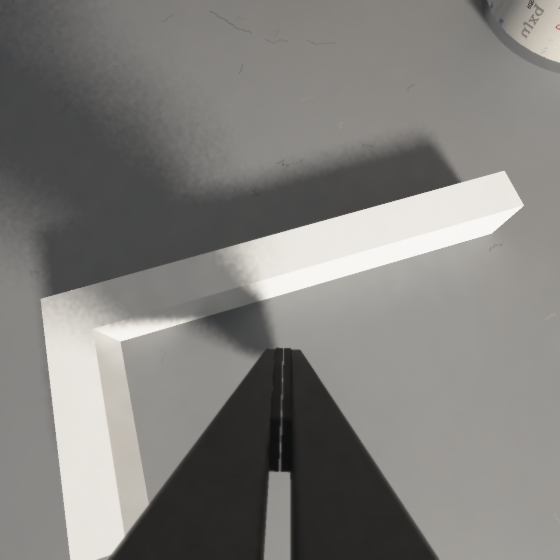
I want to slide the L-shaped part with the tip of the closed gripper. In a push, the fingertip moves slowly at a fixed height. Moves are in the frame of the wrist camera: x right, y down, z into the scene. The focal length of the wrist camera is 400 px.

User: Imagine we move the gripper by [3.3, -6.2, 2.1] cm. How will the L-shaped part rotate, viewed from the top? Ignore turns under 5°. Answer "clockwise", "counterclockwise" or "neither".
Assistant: counterclockwise
